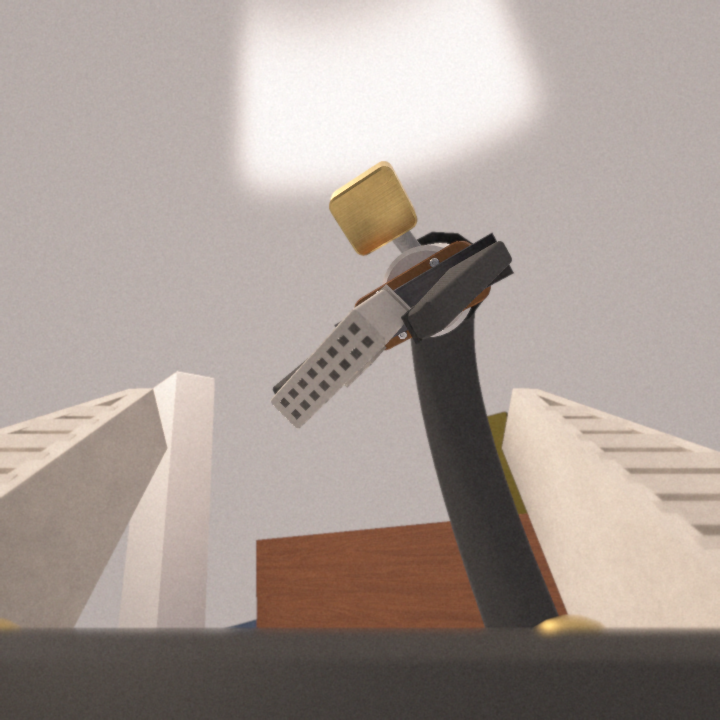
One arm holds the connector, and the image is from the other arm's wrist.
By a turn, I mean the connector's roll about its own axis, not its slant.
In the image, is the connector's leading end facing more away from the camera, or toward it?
toward
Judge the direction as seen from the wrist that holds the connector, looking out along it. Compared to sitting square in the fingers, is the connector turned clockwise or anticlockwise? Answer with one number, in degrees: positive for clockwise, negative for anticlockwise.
15.7
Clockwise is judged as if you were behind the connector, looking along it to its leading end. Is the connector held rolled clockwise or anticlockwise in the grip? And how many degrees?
15.7 deg clockwise
